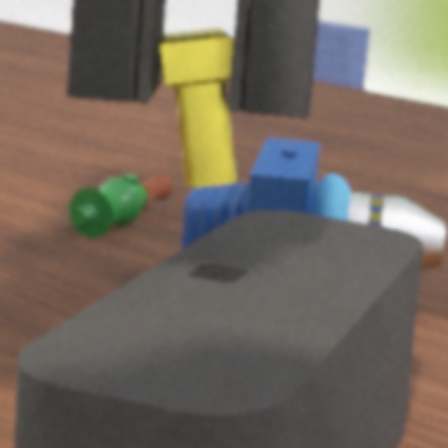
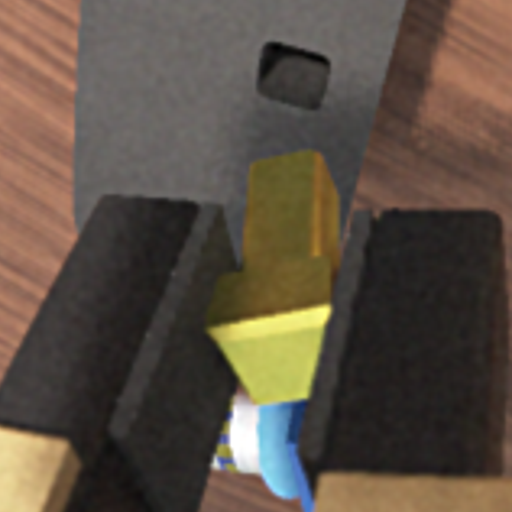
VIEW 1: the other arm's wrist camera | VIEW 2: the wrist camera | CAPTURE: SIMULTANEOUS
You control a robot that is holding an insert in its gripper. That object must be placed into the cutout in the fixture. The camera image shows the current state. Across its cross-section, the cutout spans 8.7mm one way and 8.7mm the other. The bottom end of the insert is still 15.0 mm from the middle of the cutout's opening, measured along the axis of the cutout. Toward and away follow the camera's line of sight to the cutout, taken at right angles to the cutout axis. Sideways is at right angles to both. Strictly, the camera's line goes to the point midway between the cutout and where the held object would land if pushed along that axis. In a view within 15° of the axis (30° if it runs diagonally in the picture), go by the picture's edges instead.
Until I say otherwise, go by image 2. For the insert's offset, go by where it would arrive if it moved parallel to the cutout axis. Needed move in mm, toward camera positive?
2.7 mm

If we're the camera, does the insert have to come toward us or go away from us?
toward us

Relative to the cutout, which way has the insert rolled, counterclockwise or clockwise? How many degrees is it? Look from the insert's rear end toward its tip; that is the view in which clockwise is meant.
counterclockwise, 27°

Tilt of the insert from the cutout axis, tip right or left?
left

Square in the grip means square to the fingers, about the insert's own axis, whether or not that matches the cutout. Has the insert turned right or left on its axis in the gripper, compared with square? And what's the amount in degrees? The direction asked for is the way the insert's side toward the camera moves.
left, 9°

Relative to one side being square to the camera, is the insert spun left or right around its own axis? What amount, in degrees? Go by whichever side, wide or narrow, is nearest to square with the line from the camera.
left, 20°
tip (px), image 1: (210, 181)
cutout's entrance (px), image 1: (218, 273)
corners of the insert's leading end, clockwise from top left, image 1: (184, 180), (232, 173), (237, 183), (187, 189)
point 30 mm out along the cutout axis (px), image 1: (230, 102)
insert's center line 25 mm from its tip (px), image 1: (194, 38)
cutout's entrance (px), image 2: (292, 76)
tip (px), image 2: (294, 182)
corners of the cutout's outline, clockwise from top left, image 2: (263, 37), (333, 57), (320, 113), (253, 94)
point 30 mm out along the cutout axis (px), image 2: (230, 247)
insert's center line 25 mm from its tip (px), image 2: (289, 357)
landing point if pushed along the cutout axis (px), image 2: (318, 104)
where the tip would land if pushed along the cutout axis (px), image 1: (204, 264)

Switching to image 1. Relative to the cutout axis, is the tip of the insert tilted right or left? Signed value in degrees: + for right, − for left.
10

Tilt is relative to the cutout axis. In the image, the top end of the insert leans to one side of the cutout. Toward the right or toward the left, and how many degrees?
Toward the left, 10°
